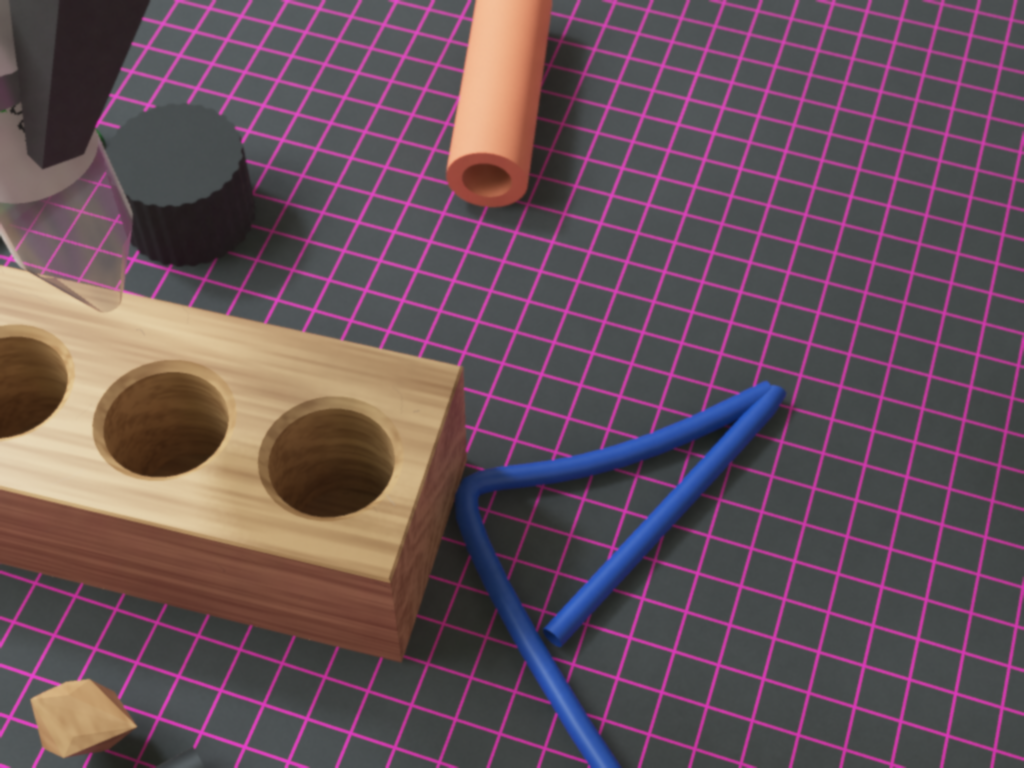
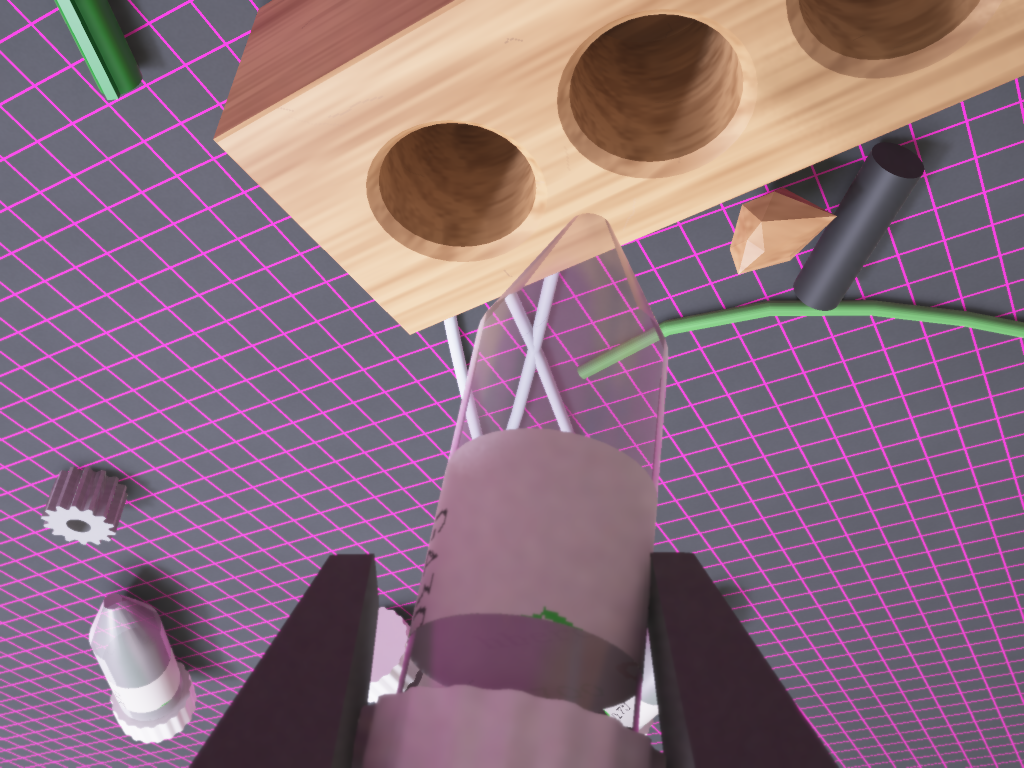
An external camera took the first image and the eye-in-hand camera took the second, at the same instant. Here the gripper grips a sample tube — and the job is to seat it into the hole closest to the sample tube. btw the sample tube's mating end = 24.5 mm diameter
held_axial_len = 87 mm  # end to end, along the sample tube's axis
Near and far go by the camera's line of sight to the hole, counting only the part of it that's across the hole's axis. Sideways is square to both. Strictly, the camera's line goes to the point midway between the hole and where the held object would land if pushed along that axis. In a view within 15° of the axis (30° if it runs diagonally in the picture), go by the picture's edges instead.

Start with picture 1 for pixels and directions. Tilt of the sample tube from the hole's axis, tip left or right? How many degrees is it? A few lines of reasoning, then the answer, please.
Tip at (107, 301)
50 mm back along its center line: (19, 127)
If it were straight, that would be at (48, 137)
The difference has a component of 24.7 px left
At about 5.66 px/mm, that's 24.7 / 5.66 = 4.4 mm
Its back end leans asin(4.4 / 50) = 5° that way, so its tip points right
Answer: Right, 5 degrees

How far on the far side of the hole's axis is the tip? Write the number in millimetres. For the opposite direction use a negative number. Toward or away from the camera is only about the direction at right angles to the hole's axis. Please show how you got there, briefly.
Picture 1: tip at (107, 301), hole at (164, 418)
Picture 2: tip at (589, 229), hole at (656, 99)
Let g be the gap along the axis, d the offset away from picture 1's camera, and s the offset to the right in picture 1
s ≈ -3.2 mm
In picture 1 it looks 26.9 mm out along the axis: 0.56 g + 0.83 d + 0.01 s = 26.9
In picture 2 it looks 16.3 mm out along the axis: 0.58 g - 0.42 d - 0.7 s = 16.3
Solving: g = 32.1 mm, d = 10.8 mm
Answer: 10.8

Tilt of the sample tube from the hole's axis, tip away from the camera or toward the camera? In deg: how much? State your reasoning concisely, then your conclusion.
If it were straight, the sample tube would be seen about 39° from end-on
It's seen about 44° from end-on
Its back end leans 44 - 39 = 5° away from the camera, so its tip points toward the camera
Answer: Toward, 5 degrees

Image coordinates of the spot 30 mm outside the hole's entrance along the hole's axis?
(138, 341)

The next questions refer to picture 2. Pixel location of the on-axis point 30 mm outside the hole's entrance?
(668, 225)

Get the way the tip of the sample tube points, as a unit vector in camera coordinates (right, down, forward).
[0.15, -0.79, 0.60]

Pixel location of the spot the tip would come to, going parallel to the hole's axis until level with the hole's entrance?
(586, 94)

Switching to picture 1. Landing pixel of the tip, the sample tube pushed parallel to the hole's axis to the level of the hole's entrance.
(137, 386)
